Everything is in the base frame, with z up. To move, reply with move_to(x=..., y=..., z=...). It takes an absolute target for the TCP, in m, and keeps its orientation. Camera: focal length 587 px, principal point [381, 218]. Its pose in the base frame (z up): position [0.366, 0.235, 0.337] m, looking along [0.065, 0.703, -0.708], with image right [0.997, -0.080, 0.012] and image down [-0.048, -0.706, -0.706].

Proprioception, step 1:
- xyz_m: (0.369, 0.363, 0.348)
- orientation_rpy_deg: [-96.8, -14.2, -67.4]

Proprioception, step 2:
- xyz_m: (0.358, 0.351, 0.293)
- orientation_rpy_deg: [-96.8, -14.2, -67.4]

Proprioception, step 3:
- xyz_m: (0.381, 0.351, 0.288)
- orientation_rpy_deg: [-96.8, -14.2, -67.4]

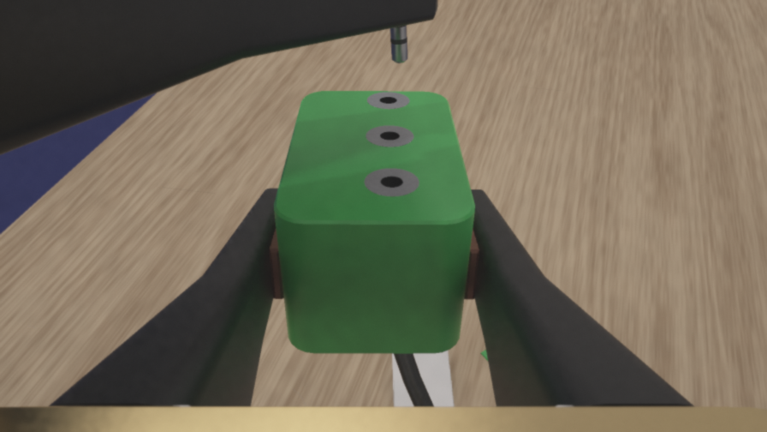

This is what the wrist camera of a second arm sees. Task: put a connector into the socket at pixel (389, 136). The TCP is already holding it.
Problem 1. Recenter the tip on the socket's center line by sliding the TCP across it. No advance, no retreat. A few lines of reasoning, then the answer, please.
Now at (0.381, 0.351, 0.288)
Move by (-0.003, -0.012, 0.002)
x: 0.381 - 0.003 = 0.378
y: 0.351 - 0.012 = 0.339
z: 0.288 + 0.002 = 0.290
Final answer: move_to(x=0.378, y=0.339, z=0.290)
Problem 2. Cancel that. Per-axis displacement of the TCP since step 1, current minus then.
(0.012, -0.012, -0.060)
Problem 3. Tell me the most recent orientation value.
[-96.8, -14.2, -67.4]
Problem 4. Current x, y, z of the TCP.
(0.381, 0.351, 0.288)
